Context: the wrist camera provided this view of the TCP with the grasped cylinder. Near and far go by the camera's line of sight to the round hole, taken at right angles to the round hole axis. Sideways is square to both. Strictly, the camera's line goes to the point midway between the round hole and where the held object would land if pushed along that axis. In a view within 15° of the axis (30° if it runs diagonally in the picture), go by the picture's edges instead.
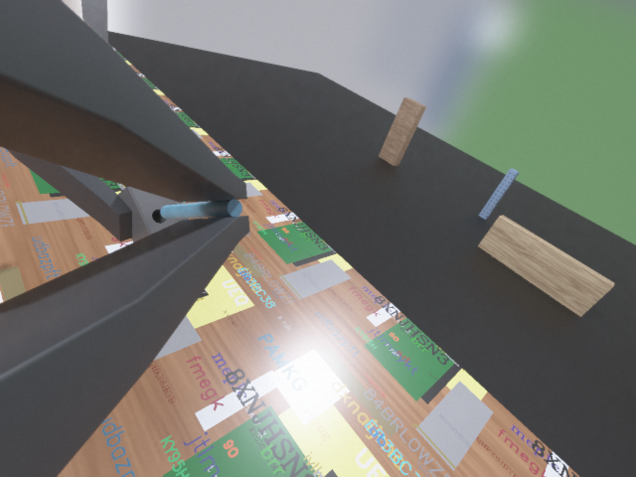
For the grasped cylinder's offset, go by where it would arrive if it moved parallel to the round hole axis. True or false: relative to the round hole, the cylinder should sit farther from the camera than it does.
True
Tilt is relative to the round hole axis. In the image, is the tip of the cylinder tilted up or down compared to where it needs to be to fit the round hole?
up
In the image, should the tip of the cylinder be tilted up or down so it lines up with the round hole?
down
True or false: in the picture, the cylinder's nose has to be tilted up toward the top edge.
False
